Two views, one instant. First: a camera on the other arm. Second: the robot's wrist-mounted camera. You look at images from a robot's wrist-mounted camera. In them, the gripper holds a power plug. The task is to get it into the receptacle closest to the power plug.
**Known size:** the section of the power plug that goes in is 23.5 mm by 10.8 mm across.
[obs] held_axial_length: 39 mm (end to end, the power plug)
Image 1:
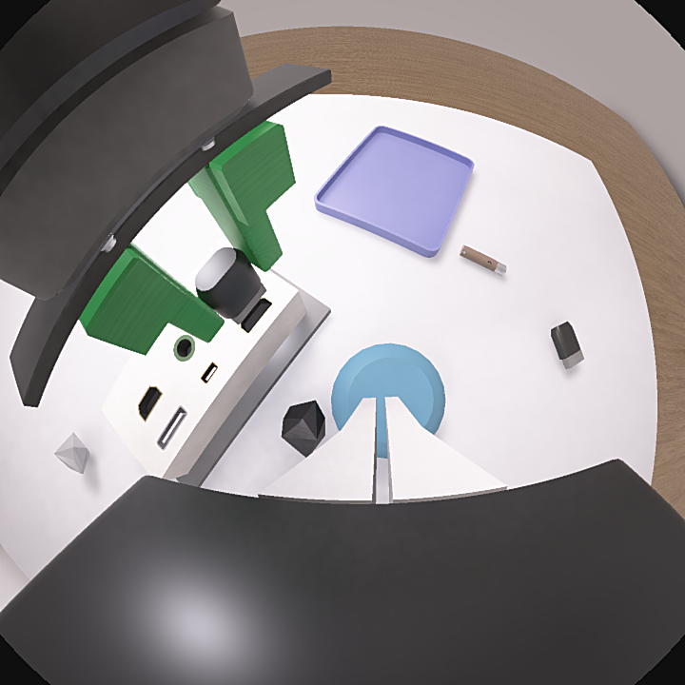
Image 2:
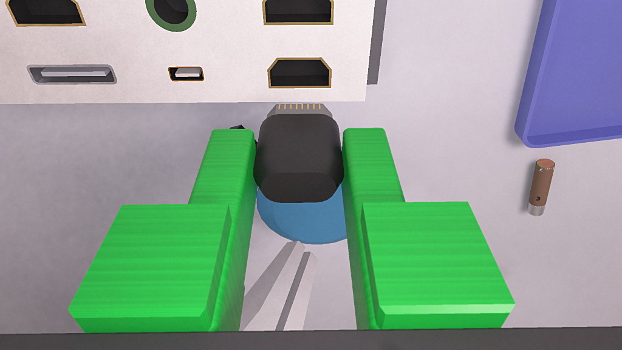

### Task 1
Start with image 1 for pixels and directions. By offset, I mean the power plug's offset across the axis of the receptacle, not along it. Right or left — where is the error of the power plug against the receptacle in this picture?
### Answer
Right
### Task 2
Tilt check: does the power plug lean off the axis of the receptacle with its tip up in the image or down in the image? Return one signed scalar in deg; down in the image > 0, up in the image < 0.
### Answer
0
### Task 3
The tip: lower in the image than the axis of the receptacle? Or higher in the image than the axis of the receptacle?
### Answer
Lower
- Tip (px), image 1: [246, 302]
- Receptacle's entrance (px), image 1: [254, 313]
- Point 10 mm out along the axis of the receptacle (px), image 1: [248, 308]
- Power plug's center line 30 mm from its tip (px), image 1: [223, 277]
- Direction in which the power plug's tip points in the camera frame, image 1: [0.02, 0.23, 0.97]
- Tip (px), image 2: [299, 116]
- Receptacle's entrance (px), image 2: [299, 73]
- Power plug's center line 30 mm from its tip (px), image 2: [298, 168]
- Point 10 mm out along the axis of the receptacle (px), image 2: [299, 84]
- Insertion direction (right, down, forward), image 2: [-0.01, -0.64, 0.76]
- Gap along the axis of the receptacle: 25.4 mm
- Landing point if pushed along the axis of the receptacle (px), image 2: [300, 84]
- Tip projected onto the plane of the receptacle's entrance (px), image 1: [260, 317]
